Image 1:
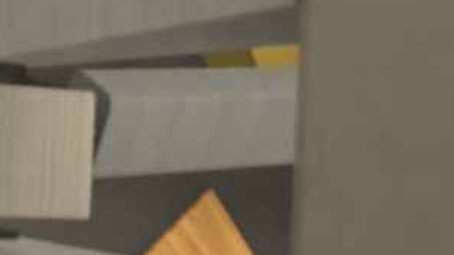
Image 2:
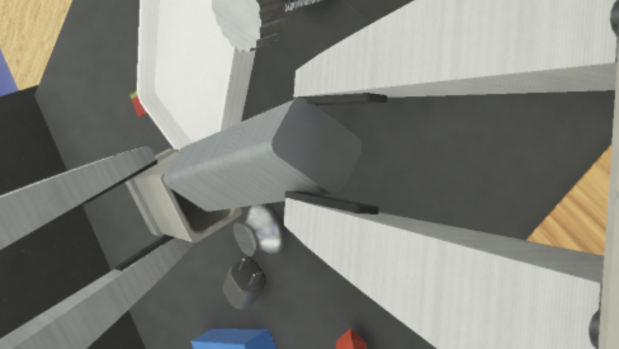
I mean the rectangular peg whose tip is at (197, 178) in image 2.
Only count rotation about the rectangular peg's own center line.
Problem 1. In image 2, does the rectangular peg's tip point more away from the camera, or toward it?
away

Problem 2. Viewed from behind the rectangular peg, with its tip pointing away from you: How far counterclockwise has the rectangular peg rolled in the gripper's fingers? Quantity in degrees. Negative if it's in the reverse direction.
-29

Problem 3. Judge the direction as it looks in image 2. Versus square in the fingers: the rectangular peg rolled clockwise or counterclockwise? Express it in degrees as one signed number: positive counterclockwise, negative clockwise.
-29

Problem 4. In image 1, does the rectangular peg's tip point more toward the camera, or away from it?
toward
